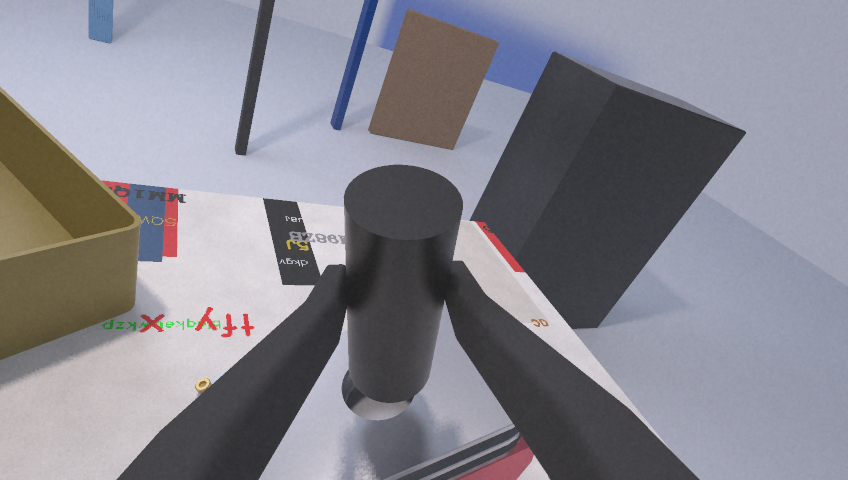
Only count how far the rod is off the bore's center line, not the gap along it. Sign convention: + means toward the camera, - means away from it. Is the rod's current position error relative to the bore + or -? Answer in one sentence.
The error is +.
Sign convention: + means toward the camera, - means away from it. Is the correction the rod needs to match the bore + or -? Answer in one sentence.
The correction is -.
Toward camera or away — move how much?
9.6 mm away from the camera.
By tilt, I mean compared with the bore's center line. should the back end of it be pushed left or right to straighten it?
left
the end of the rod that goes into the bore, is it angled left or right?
left
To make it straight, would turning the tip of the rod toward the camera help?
Yes
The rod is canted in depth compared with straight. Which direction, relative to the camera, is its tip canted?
Away from the camera
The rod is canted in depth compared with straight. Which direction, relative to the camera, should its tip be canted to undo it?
Toward the camera
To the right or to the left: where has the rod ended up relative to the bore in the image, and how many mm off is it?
To the right, 4.8 mm
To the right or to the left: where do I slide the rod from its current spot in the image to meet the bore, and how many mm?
To the left, 4.8 mm
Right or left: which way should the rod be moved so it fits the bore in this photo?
left
